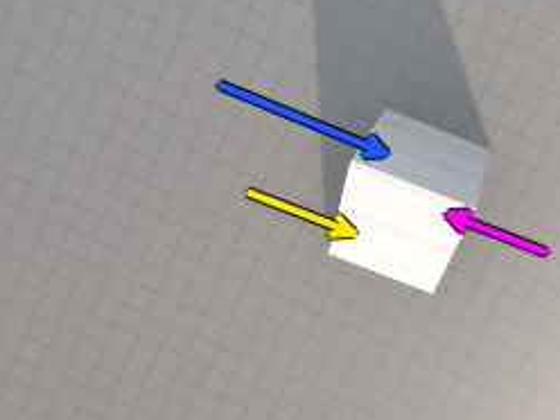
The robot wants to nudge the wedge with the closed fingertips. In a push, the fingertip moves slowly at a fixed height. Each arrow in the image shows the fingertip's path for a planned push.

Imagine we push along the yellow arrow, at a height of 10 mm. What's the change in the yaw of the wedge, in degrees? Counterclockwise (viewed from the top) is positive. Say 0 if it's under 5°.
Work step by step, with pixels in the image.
The push goes from (249, 192) to (352, 232).
In the image, it goes mostly right.
The center of mass is at (409, 199). Projected to the push's height, it's at (413, 191).
The push's line passes below the center of mass.
Pushing right, below the center of mass, turns it counterclockwise.
Answer: 17
